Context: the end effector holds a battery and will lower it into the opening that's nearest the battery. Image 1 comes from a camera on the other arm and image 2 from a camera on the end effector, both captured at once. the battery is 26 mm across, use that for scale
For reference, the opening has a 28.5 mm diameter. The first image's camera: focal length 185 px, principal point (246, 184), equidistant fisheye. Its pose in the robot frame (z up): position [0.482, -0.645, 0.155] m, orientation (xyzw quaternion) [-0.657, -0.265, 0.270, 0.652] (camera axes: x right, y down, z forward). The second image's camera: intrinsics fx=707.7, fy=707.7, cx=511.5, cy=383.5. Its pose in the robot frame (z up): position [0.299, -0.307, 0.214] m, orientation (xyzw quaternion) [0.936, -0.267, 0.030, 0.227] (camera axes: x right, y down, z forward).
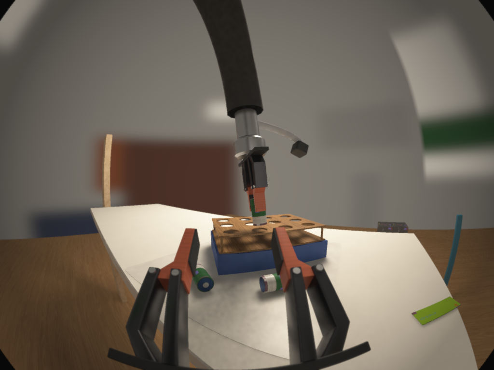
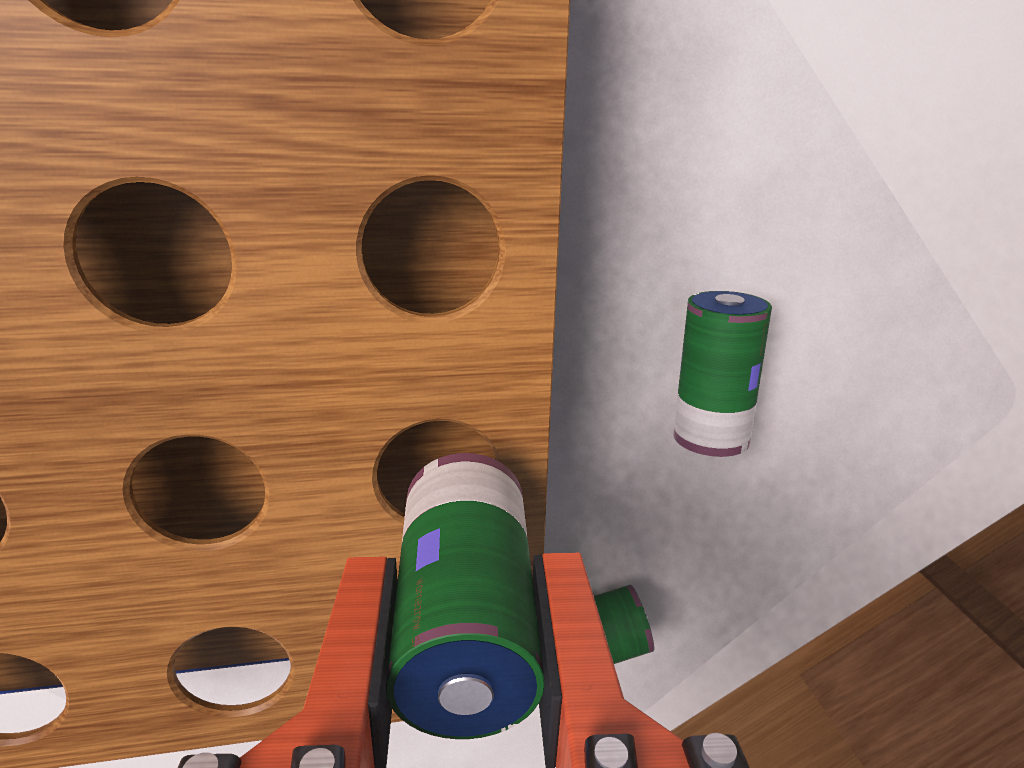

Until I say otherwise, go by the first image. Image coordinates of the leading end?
(260, 224)
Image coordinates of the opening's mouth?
(259, 229)
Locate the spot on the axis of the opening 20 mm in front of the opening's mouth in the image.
(259, 218)
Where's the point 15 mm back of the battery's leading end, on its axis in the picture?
(259, 216)
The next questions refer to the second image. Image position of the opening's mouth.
(438, 476)
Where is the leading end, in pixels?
(465, 499)
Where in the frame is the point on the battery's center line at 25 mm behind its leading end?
(465, 580)
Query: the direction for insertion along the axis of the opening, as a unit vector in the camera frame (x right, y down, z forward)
[-0.18, -0.41, 0.90]
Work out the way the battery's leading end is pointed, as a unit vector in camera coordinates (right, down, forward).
[-0.06, -0.48, 0.87]
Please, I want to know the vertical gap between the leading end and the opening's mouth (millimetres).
10.1
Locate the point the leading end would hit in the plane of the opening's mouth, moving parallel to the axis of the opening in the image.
(460, 476)
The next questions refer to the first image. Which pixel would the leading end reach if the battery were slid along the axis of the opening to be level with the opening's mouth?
(260, 230)
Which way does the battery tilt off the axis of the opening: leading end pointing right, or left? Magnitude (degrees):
6 deg right
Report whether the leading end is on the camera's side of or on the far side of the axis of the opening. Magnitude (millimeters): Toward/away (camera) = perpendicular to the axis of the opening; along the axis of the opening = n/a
5.1 mm to the camera's side
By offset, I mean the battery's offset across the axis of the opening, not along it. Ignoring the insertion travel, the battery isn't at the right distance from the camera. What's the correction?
Move it farther from the camera.
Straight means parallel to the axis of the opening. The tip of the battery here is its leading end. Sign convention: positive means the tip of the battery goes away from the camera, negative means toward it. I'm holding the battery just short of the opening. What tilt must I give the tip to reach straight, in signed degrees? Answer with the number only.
5
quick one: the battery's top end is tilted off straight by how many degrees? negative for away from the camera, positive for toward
-5°
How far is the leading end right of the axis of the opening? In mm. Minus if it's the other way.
1.3
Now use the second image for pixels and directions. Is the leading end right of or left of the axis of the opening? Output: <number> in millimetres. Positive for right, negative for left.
5.1
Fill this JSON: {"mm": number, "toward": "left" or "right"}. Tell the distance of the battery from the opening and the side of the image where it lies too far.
{"mm": 5.1, "toward": "right"}
